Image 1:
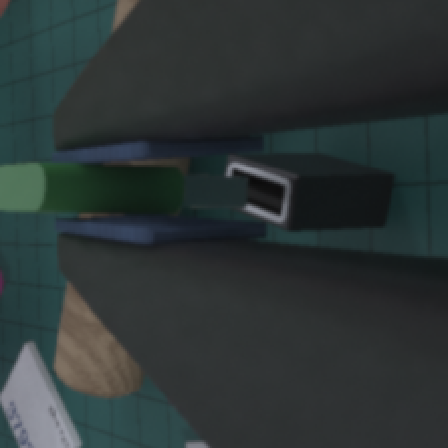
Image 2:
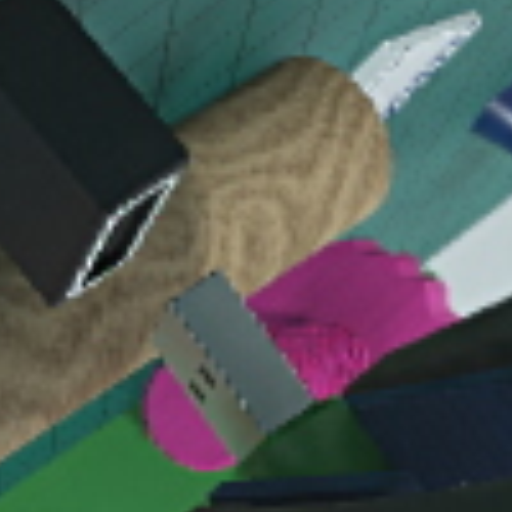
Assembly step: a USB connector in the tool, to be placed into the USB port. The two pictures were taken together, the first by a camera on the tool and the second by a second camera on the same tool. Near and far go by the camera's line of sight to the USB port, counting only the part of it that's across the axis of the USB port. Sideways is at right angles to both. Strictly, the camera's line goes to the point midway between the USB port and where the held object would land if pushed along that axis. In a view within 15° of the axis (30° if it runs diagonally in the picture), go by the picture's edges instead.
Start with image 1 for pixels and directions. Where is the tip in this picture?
[222, 193]

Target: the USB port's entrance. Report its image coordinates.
[256, 191]

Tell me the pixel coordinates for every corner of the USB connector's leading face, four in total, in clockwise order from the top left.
[199, 178], [248, 177], [247, 208], [198, 207]

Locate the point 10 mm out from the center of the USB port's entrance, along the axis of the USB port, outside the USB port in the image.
[201, 193]

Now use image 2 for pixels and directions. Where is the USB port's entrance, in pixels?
[121, 238]

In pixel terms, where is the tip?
[182, 304]

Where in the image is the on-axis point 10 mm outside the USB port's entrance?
[205, 339]

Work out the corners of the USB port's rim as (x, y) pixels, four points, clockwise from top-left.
[118, 215], [169, 180], [123, 259], [75, 291]

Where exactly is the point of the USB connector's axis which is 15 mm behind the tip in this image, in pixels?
[302, 470]

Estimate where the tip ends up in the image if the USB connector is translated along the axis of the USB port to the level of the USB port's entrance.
[122, 232]

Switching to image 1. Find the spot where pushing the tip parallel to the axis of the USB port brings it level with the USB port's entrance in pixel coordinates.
[261, 191]

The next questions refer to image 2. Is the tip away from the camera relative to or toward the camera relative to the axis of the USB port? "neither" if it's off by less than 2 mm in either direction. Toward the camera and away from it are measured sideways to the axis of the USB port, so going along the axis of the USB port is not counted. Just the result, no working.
neither

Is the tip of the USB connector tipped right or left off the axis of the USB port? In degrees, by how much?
right, 4 deg

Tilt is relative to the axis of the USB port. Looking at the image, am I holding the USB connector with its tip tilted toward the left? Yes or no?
No

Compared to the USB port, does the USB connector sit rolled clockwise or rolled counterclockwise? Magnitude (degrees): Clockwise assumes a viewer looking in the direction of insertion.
counterclockwise, 15 deg

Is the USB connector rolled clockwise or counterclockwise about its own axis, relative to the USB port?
counterclockwise

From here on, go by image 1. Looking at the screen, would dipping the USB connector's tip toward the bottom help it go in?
No

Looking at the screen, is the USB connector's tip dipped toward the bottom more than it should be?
Yes
